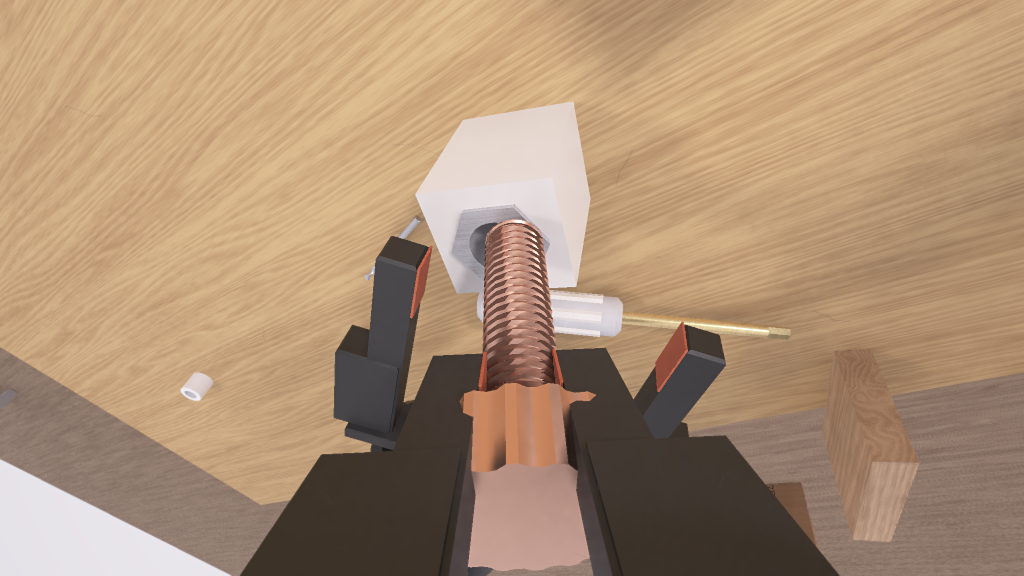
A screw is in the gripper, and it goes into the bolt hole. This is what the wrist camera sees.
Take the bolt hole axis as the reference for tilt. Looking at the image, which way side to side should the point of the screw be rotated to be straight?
Right
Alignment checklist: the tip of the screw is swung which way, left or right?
left
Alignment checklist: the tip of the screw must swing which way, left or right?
right
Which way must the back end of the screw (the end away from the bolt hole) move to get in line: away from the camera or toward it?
Away from the camera
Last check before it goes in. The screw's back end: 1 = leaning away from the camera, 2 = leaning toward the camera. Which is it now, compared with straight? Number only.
2
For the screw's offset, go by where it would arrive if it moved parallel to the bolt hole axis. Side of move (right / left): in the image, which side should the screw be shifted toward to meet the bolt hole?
Left
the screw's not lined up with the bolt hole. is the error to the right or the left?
to the right
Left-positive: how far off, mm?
-4.1 mm
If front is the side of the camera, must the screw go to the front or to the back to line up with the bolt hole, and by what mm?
To the back, 6.5 mm.
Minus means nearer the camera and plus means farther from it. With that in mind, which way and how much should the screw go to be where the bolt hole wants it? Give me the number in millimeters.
+6.5 mm
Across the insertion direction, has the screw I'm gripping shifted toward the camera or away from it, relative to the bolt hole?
It has shifted toward the camera.
